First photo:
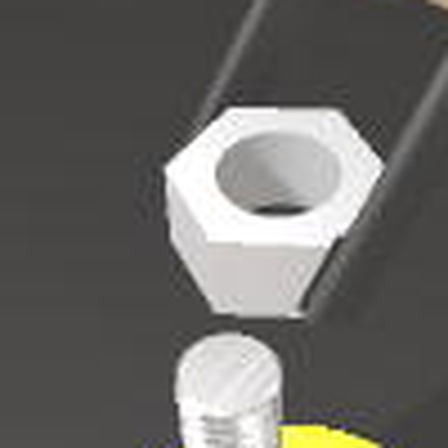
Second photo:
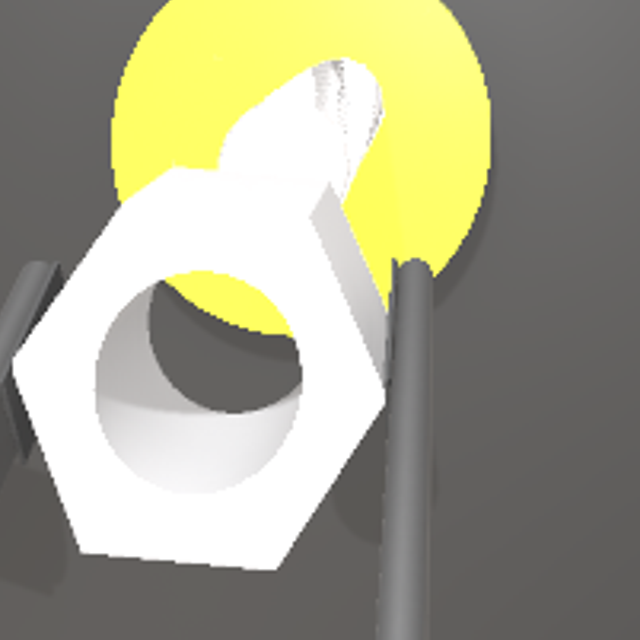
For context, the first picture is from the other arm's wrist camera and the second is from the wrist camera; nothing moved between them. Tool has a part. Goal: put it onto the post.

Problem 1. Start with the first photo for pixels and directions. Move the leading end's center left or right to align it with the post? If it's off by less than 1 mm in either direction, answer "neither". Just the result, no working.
left

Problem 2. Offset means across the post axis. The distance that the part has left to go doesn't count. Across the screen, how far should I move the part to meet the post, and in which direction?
12 mm to the left

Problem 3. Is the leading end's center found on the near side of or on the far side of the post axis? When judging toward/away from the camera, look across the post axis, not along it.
far side

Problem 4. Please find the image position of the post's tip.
(228, 371)

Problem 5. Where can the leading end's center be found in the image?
(279, 246)

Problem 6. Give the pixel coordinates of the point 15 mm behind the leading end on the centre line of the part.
(278, 192)

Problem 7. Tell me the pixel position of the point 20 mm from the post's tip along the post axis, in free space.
(224, 312)

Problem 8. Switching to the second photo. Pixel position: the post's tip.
(283, 168)

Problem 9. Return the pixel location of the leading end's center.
(237, 317)

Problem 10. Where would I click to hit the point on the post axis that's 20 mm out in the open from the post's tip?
(260, 195)

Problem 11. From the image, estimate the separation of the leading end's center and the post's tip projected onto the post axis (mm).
33 mm

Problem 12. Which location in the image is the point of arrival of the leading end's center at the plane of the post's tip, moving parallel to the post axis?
(280, 249)

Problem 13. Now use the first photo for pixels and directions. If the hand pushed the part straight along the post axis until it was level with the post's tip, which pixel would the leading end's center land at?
(281, 348)

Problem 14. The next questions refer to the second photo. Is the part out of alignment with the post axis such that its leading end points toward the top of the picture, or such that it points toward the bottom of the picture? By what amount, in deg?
0 degrees
